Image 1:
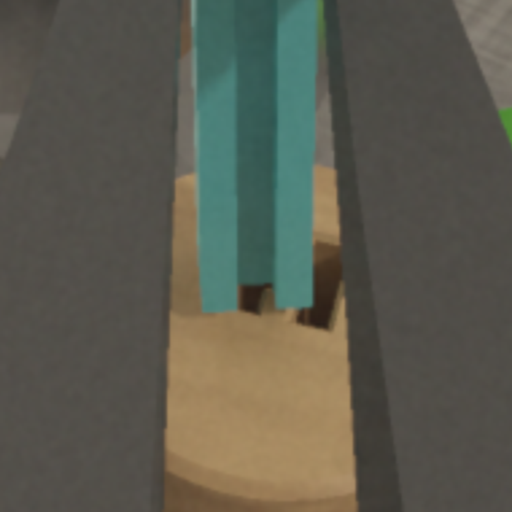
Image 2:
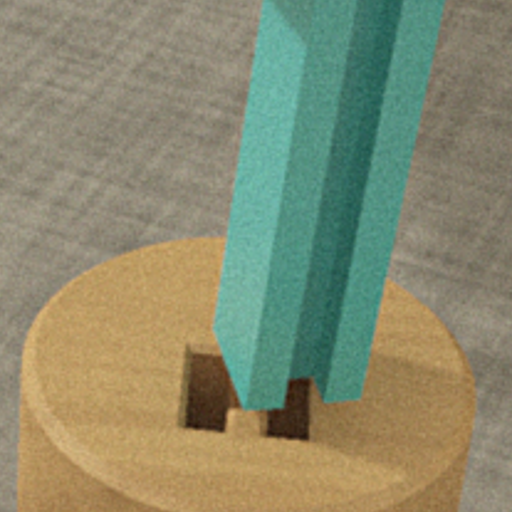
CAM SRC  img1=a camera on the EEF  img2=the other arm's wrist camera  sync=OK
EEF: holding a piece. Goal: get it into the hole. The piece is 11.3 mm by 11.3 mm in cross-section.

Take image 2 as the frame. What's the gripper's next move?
Swing the piece's back end 3° to the left and 4° away from the viewer, pivoting on its lower end. Turn it 19° clockwise, as seen from its back end. Shift the piece 3 mm to the left and 2 mm toward the viewer. Then slide it straight in.
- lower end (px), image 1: [252, 270]
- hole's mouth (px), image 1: [286, 271]
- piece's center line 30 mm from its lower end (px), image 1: [251, 35]
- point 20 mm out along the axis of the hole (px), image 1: [292, 132]
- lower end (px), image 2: [285, 363]
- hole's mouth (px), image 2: [249, 390]
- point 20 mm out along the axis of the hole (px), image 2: [267, 218]
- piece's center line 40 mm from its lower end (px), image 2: [348, 18]
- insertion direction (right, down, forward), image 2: [-0.03, 0.83, 0.56]
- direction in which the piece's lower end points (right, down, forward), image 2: [-0.06, 0.78, 0.62]
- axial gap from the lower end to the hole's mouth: 2 mm
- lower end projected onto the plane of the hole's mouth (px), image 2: [283, 378]
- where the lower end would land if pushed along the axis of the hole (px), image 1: [252, 282]
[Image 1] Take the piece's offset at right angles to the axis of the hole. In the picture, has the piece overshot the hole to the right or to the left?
It has overshot to the left.
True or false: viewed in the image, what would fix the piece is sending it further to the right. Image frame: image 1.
True
